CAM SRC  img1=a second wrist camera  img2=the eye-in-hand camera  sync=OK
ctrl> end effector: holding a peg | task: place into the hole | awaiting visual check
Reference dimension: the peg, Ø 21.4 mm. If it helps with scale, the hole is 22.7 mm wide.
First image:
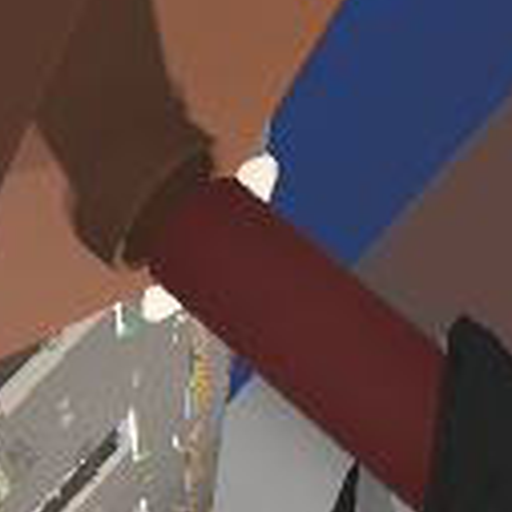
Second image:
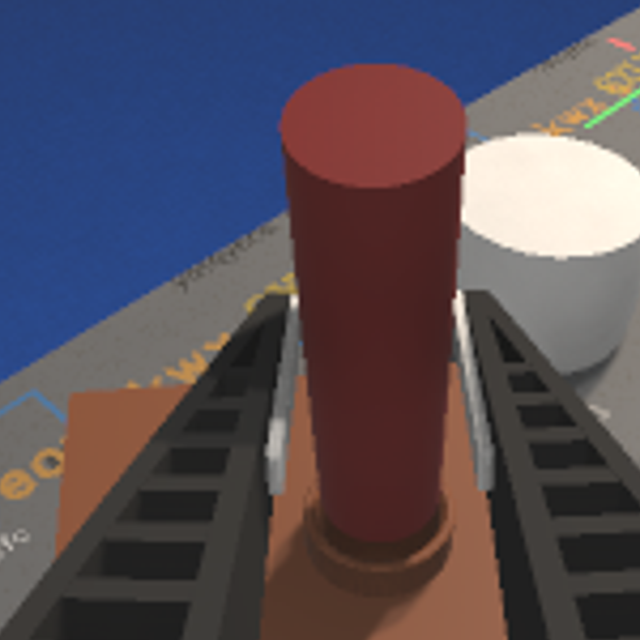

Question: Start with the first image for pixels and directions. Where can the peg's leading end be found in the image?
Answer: [197, 231]

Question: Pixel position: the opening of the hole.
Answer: [172, 210]

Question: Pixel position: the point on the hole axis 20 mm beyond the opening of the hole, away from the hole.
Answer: [265, 283]

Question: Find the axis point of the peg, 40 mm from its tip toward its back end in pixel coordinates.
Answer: [379, 386]

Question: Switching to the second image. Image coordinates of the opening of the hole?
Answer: [379, 508]

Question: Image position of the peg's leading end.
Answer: [380, 488]

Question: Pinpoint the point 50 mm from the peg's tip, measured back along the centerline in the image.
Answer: [376, 312]

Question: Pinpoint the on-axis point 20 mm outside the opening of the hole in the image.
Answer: [380, 434]

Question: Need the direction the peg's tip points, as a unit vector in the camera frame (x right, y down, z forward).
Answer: [0.01, 0.66, 0.75]

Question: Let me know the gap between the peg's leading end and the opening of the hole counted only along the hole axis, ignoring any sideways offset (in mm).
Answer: 5.6 mm

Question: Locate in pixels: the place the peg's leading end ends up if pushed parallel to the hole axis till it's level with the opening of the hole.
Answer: [379, 508]

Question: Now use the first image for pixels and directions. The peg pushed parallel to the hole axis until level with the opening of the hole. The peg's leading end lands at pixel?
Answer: [172, 211]

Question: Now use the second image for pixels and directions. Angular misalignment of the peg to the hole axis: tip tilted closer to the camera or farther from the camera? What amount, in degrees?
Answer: Farther, 10.3°

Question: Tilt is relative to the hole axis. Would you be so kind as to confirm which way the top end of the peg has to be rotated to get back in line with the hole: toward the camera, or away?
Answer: Away
